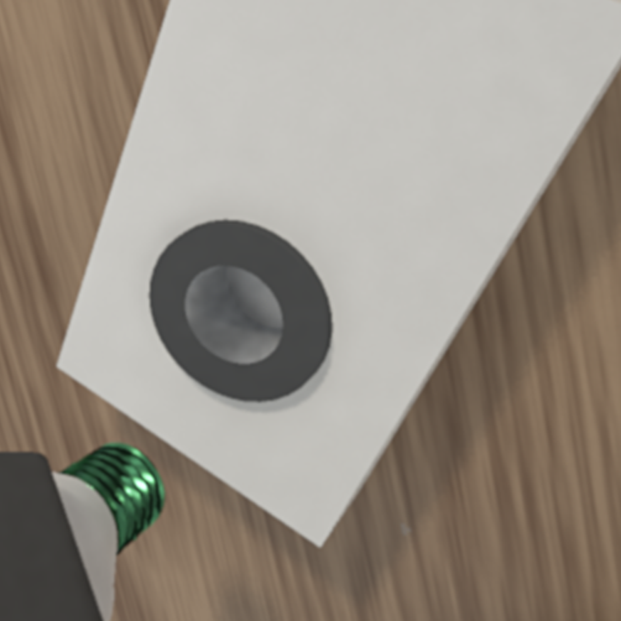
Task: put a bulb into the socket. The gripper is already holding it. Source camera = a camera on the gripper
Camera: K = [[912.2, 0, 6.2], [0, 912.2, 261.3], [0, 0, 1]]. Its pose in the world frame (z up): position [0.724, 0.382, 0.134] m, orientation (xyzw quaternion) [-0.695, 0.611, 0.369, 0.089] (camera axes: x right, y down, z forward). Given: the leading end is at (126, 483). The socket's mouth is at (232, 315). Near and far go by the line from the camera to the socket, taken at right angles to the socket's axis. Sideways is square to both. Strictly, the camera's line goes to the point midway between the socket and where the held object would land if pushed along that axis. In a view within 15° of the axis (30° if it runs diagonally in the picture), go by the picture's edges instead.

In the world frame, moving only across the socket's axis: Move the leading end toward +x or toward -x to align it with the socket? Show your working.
Move toward the bottom of the picture ≈ -8.1 mm, along [-0.58, -0.81, 0.00]
Move away from the viewer ≈ -23.0 mm, along [-0.81, 0.58, 0.00]
x: -8.1 × -0.58 + -23.0 × -0.81 = 23.3 mm
So: +x

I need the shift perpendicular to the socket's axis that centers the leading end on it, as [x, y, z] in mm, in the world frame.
[23.4, -6.8, 0.0]

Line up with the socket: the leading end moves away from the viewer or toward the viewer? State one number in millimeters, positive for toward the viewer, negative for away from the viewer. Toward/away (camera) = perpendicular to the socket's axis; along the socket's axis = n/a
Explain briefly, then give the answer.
Leading end at (126, 483), socket at (232, 315)
Gap along the axis ≈ 17.1 mm
Pushed straight in, it lands at (182, 431)
Its miss has a component of 115.6 px away from the viewer
Scale that way ≈ 5.03 px/mm
Offset = 115.6 / 5.03 = 23.0 mm
So: 23.0

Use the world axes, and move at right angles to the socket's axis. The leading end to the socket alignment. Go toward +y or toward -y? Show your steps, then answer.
Move toward the bottom of the picture ≈ -8.1 mm, along [-0.58, -0.81, 0.00]
Move away from the viewer ≈ -23.0 mm, along [-0.81, 0.58, 0.00]
y: -8.1 × -0.81 + -23.0 × 0.58 = -6.8 mm
So: -y

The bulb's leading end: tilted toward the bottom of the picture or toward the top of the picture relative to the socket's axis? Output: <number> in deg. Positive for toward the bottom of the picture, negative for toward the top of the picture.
4

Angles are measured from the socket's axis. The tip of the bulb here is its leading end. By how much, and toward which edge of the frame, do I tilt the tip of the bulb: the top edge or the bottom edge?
4° toward the top edge

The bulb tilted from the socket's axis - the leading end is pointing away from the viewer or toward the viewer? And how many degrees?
away, 6 deg

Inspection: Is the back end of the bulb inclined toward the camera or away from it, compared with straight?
The back end is inclined 6° toward the camera.

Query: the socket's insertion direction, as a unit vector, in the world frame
[0.00, 0.00, -1.00]

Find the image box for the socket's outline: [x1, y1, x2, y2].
[185, 266, 282, 363]

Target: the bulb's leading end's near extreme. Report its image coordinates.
(153, 461)

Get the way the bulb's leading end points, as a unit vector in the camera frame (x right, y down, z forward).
[0.62, -0.21, 0.75]

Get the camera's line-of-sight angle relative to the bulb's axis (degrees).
41 deg
